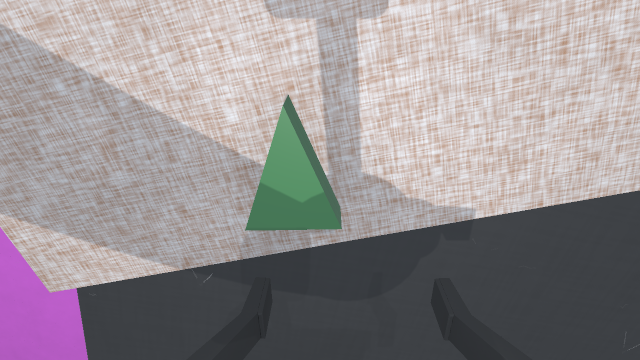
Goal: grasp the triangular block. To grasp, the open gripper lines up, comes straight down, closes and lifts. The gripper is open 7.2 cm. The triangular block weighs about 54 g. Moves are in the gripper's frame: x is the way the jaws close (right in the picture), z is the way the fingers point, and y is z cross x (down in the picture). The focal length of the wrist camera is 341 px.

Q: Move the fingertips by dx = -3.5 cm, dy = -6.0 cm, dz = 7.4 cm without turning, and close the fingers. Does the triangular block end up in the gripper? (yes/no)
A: yes

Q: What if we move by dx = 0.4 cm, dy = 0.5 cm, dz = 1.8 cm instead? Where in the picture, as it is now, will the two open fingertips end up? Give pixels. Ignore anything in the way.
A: [285, 272] and [429, 272]

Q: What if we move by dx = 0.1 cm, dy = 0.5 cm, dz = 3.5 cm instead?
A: [282, 251] and [414, 251]

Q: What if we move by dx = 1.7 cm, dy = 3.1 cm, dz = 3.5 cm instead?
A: [313, 285] and [438, 285]

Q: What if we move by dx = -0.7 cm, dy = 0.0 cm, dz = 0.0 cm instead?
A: [256, 289] and [417, 290]
